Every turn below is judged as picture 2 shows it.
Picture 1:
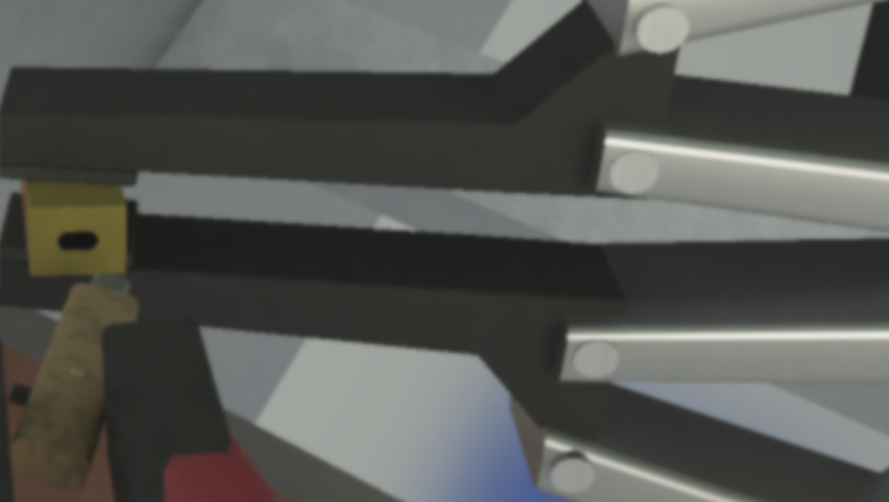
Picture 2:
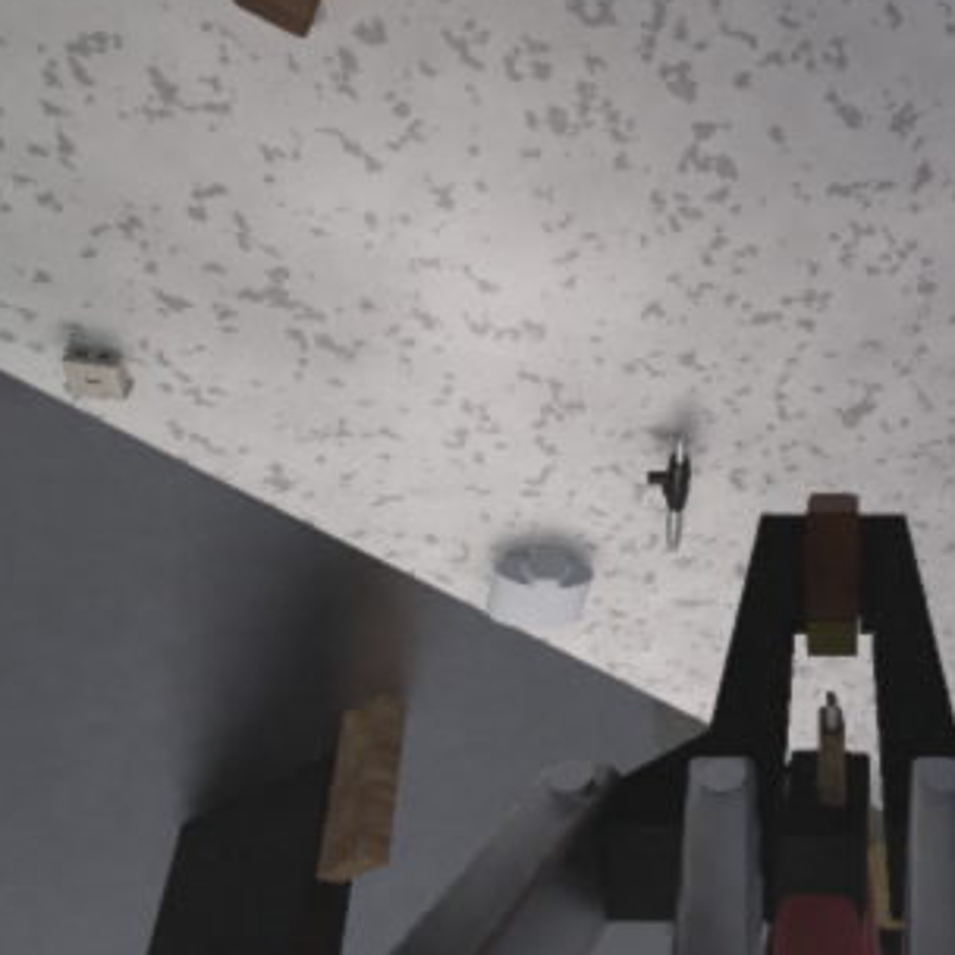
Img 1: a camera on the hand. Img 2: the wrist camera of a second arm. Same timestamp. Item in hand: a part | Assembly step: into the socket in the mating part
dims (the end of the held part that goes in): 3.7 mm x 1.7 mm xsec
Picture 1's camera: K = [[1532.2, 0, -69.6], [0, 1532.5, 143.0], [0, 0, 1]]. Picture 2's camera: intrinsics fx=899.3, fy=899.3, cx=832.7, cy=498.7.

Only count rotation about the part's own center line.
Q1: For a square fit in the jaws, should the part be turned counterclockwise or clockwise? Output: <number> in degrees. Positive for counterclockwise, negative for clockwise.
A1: -12
